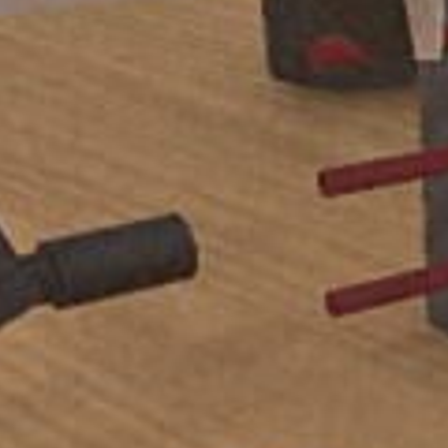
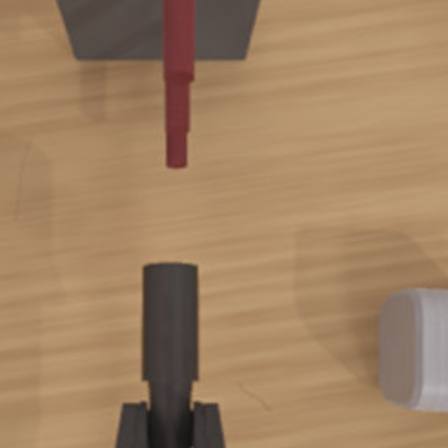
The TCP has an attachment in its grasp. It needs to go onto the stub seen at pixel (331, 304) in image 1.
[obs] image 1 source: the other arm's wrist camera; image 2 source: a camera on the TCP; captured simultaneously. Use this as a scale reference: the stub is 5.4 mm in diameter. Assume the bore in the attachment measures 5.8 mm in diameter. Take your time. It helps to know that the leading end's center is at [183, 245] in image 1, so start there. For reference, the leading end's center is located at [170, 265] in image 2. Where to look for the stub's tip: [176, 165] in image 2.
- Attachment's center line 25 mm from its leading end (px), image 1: [41, 278]
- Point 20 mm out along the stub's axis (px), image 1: [234, 329]
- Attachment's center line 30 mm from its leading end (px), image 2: [170, 413]
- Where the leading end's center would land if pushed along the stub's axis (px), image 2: [170, 141]
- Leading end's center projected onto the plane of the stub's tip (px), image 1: [322, 216]

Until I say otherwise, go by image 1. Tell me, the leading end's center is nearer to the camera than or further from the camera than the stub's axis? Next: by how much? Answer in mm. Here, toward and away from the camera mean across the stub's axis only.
Nearer, 5.1 mm

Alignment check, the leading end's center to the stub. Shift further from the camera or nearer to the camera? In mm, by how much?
Further, 5.1 mm

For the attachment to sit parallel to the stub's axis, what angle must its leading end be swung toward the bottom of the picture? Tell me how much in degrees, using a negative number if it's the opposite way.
1

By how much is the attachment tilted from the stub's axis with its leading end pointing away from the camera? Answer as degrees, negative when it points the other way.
0

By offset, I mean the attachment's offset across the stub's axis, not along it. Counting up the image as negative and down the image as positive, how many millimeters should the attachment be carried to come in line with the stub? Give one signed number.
+16.3 mm
